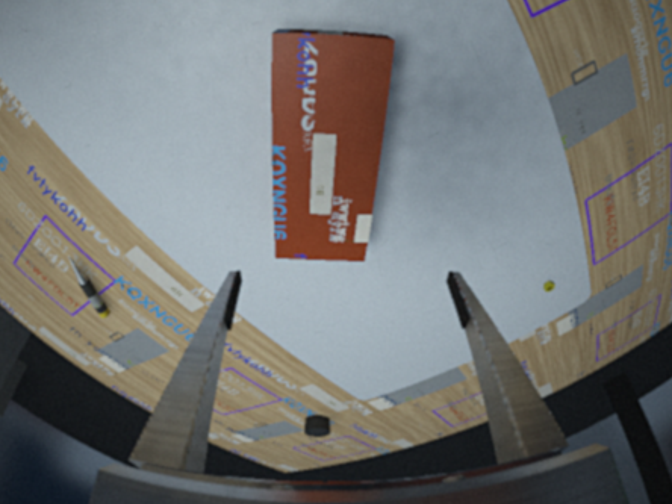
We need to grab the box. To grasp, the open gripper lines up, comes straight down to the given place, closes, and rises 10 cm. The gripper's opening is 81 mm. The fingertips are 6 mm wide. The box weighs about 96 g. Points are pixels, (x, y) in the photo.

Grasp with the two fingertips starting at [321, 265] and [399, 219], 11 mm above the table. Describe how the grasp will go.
It slips out as the fingers close.
